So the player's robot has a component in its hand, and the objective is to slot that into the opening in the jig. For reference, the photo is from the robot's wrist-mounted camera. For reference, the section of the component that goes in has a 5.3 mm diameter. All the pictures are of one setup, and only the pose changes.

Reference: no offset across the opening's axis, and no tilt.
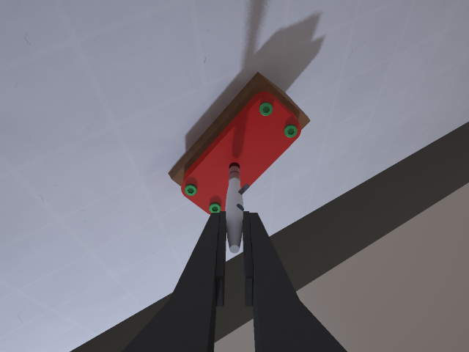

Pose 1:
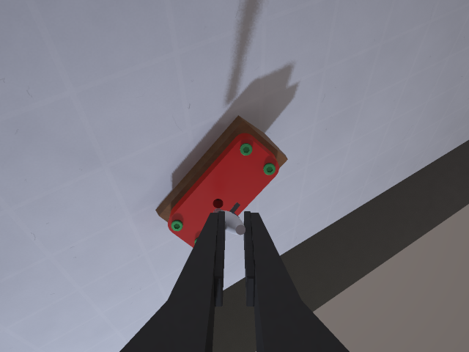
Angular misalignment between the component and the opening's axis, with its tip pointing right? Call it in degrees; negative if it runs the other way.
-7
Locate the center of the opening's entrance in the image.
(218, 203)
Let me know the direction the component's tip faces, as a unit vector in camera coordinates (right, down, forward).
[-0.16, 0.01, 0.99]

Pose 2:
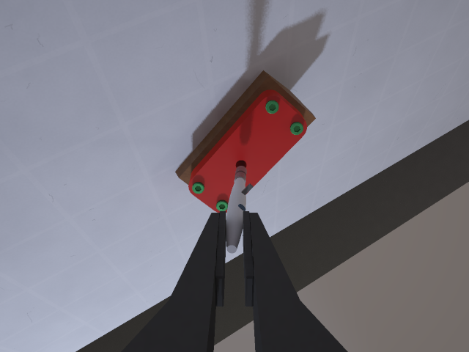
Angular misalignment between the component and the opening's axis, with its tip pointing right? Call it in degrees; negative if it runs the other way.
+4
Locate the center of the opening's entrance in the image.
(241, 165)
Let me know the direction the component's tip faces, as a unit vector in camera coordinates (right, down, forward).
[0.07, -0.42, 0.91]

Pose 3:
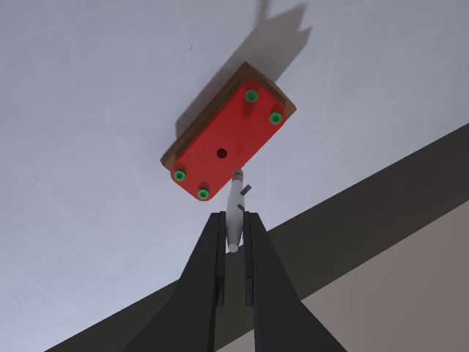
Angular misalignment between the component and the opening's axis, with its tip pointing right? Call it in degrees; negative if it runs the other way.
0
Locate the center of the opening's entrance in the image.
(221, 153)
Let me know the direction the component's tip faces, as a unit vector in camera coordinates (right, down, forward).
[0.03, -0.39, 0.92]

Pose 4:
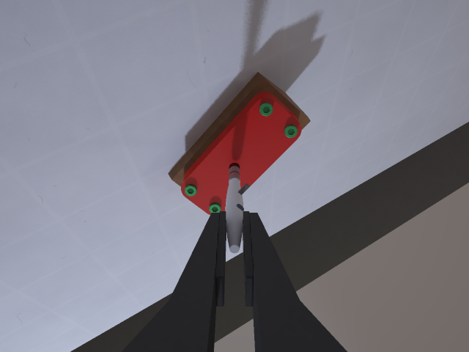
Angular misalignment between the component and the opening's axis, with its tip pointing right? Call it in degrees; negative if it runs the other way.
0
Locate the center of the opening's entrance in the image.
(234, 167)
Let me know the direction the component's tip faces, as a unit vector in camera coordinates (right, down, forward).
[0.00, -0.42, 0.91]

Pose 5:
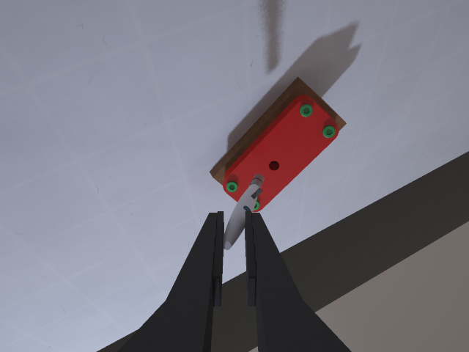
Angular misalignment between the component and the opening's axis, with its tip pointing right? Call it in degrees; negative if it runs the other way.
+10
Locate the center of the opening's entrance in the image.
(274, 165)
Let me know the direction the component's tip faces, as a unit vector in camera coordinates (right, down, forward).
[0.22, -0.34, 0.91]

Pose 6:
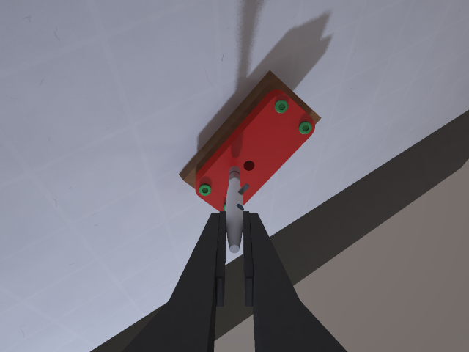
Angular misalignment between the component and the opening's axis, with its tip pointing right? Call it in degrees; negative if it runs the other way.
+4
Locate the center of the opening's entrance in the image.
(249, 165)
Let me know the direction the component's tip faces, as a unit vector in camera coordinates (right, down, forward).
[0.00, -0.42, 0.91]

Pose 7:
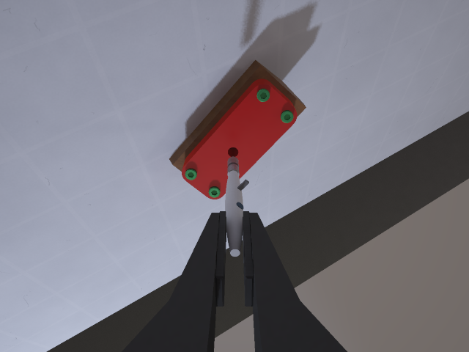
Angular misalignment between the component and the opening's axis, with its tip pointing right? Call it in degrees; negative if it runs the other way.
-1
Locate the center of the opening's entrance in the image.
(233, 152)
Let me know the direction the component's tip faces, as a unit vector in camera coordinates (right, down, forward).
[-0.01, -0.51, 0.86]
